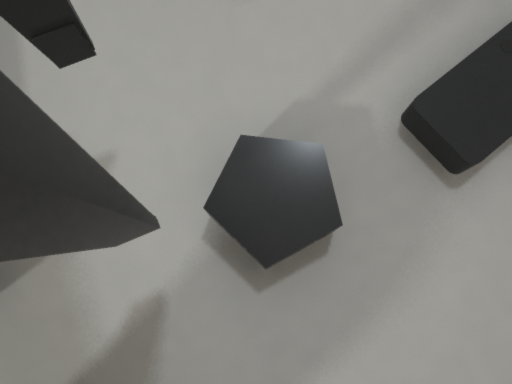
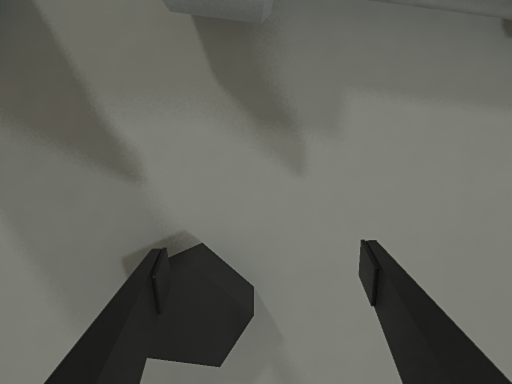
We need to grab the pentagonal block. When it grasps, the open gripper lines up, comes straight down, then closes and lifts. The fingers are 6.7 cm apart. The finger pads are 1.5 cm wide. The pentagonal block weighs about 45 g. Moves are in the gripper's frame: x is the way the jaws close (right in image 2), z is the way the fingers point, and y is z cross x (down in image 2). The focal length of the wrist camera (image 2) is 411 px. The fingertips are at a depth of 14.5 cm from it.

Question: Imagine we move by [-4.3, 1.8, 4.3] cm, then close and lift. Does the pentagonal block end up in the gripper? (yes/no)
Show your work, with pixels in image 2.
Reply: Open fingertips: [101, 250] and [244, 244]
Their height above the table: 0.9 cm
Way in: clear.
The fingers overlap it by 1.3 cm from their tips.
They only catch its edge, so the first finger pushes it aside.
Answer: no

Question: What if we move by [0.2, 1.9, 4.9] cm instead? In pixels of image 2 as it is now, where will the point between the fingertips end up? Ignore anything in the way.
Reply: [267, 239]

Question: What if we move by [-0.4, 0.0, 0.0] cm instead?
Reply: [253, 261]

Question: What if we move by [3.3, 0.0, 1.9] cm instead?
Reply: [346, 232]
